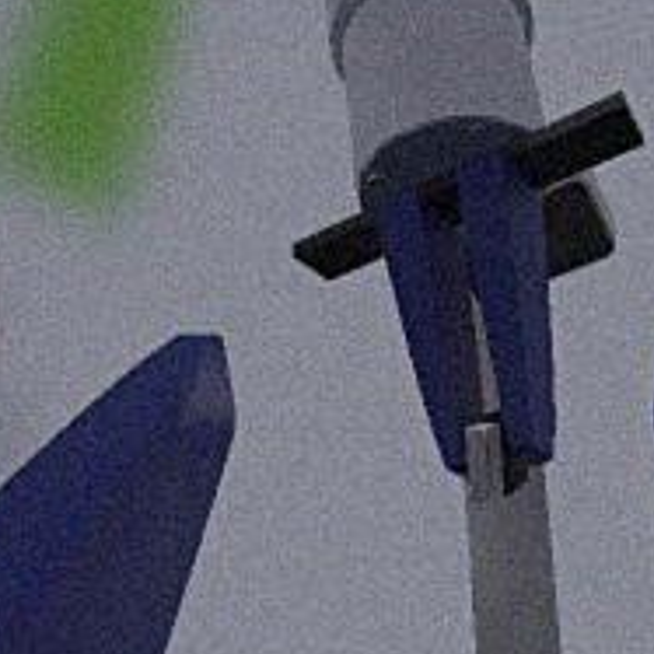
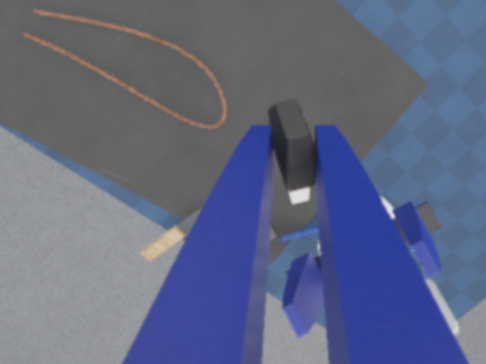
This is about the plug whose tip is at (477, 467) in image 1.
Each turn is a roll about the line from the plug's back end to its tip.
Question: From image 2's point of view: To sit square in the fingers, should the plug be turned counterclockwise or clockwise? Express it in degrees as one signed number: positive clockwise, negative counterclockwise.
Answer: 16
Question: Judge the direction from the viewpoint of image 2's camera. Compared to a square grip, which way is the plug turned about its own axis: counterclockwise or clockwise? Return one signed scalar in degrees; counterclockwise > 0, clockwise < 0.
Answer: 16
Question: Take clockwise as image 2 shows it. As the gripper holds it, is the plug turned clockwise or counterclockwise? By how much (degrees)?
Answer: 16° counterclockwise
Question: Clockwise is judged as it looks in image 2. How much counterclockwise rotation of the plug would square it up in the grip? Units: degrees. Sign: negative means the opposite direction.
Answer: -16
